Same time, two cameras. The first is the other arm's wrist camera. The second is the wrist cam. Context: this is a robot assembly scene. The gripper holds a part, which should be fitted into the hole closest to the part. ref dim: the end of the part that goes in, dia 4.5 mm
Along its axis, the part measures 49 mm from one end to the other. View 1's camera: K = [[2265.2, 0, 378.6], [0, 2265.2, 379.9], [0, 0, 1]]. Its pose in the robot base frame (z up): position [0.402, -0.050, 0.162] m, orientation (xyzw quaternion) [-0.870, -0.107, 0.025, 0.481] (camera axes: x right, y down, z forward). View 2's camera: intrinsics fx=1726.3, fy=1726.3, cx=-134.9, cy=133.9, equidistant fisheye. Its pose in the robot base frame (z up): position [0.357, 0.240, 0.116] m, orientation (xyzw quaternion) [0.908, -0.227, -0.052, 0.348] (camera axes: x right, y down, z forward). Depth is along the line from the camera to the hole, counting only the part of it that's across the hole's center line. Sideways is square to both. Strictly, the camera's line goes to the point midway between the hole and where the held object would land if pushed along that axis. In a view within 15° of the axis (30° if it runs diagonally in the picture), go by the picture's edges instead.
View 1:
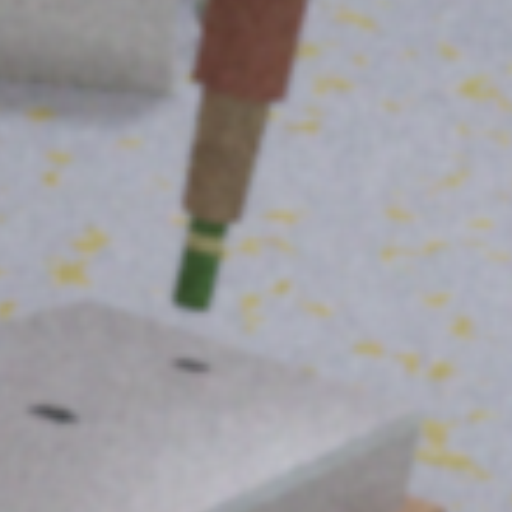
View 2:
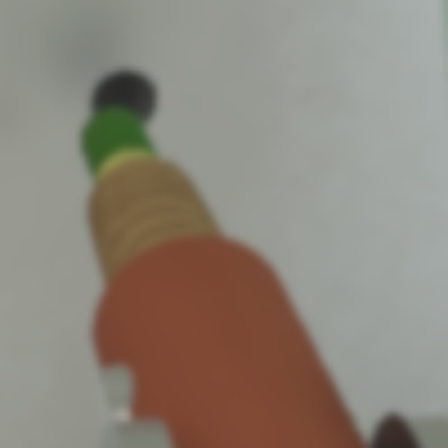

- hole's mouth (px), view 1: (191, 365)
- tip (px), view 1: (190, 305)
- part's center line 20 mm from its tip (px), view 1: (227, 136)
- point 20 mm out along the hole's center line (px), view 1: (221, 195)
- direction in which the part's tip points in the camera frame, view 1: [-0.23, 0.93, 0.29]
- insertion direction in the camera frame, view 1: [-0.19, 0.94, 0.28]
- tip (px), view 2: (112, 137)
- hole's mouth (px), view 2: (124, 102)
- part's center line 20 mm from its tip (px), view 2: (171, 277)
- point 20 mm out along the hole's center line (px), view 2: (169, 231)
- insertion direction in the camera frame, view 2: [0.00, -0.41, 0.91]
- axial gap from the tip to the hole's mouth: 6.5 mm
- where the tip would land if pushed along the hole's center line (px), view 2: (100, 99)
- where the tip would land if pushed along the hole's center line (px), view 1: (180, 360)

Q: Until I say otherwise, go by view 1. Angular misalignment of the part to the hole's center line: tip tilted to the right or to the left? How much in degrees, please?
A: 2.2° left

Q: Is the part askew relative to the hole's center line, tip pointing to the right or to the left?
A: left

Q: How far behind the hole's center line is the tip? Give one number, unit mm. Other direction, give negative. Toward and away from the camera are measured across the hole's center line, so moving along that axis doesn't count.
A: +1.3

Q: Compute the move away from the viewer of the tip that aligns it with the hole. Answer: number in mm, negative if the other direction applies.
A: -1.3

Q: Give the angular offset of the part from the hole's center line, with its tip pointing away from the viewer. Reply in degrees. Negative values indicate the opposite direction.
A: +0.8

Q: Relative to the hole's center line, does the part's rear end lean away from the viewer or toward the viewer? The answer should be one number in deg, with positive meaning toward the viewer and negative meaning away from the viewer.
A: +0.8
